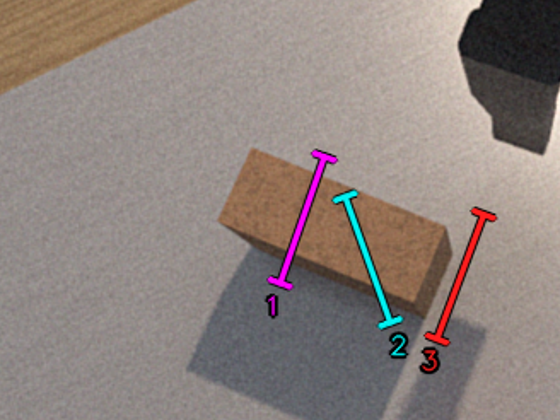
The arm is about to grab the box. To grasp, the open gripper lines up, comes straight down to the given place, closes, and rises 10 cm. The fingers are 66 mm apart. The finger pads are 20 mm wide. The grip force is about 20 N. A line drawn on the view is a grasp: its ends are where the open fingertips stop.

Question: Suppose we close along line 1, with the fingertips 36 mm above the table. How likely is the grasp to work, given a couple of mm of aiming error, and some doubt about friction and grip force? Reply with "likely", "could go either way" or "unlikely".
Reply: likely
